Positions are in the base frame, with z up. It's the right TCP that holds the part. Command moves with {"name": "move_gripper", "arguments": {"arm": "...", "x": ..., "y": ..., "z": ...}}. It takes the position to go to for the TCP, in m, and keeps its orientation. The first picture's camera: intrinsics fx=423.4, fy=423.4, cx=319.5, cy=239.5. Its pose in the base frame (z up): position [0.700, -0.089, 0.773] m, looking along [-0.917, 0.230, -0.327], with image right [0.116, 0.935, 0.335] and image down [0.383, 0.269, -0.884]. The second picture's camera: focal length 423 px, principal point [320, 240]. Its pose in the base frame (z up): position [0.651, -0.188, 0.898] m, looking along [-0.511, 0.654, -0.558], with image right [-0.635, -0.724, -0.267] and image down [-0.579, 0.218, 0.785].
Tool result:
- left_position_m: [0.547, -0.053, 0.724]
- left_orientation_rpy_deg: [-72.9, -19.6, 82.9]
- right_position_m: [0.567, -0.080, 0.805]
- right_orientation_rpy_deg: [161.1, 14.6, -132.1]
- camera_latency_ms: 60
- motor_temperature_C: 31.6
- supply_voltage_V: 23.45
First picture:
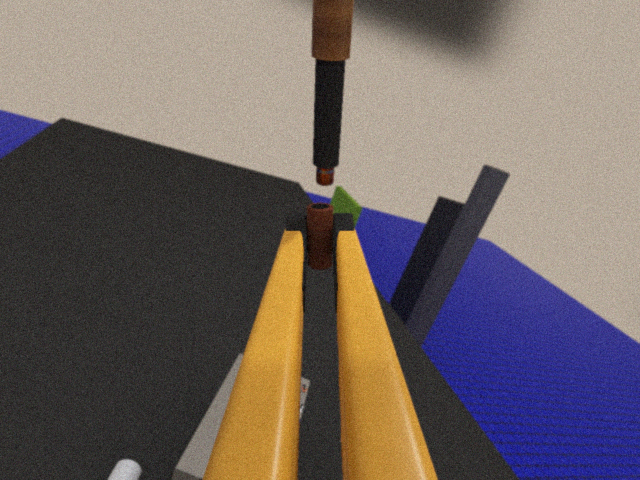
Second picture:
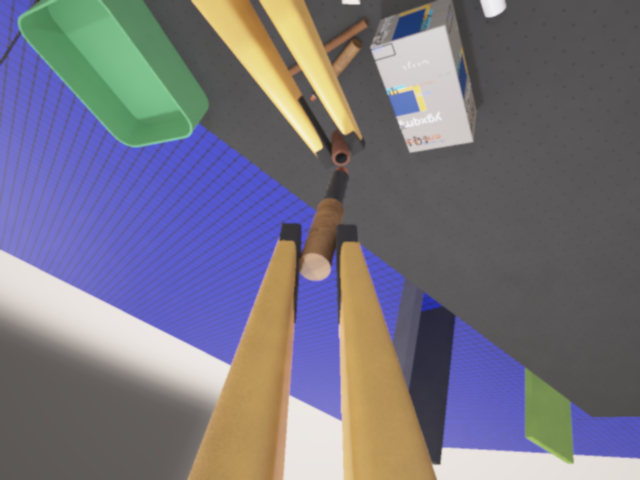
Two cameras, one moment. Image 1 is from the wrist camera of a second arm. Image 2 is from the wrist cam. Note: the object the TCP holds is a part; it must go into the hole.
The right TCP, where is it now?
[0.567, -0.080, 0.805]

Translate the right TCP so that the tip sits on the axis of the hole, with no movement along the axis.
{"name": "move_gripper", "arguments": {"arm": "right", "x": 0.570, "y": -0.082, "z": 0.804}}
